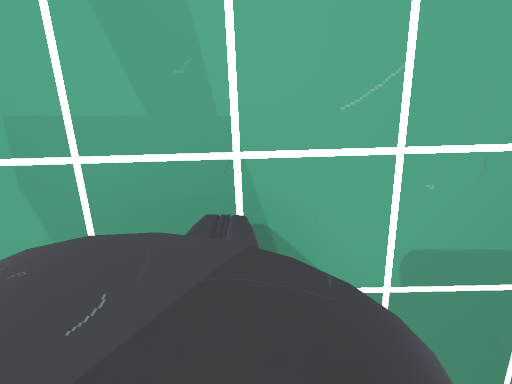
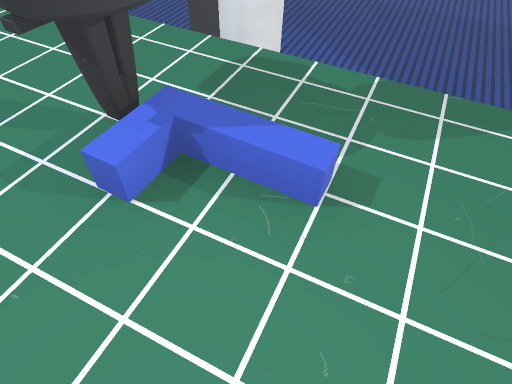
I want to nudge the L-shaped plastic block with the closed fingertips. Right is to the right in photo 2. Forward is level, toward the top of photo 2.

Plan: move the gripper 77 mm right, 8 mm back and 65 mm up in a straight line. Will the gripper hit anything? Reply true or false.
true
